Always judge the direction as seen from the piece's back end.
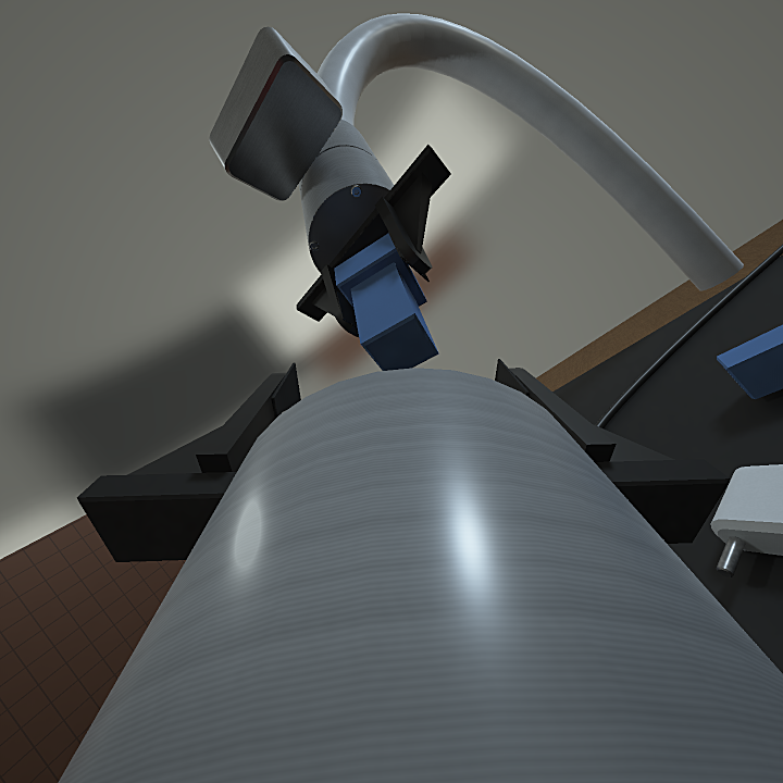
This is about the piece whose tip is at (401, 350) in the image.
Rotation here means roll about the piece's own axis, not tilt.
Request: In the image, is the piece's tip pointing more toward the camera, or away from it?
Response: Toward

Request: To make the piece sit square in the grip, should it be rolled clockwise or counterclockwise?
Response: Clockwise

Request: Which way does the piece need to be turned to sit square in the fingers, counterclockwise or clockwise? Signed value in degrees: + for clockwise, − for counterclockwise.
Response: 17
